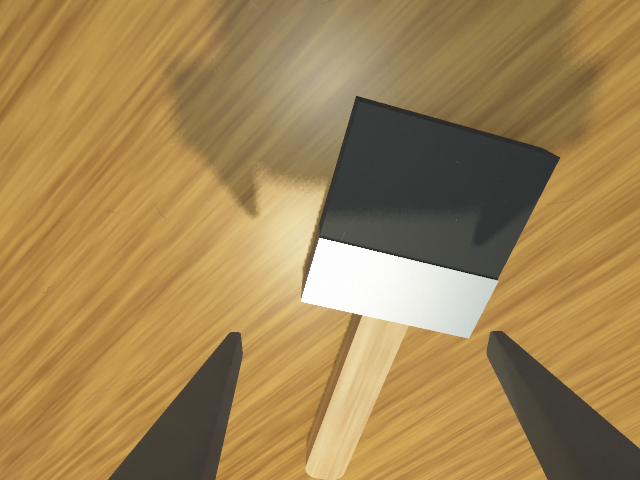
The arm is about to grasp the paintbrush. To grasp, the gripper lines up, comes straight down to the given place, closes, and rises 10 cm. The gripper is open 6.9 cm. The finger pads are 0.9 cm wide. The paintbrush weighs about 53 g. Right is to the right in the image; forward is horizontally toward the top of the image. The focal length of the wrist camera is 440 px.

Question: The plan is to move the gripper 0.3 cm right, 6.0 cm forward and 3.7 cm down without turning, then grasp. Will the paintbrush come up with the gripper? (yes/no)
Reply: no

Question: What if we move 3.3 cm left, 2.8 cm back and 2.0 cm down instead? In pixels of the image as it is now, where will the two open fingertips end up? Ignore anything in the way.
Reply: (163, 369) and (360, 368)

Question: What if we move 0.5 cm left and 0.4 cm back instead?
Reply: (223, 354) and (467, 352)
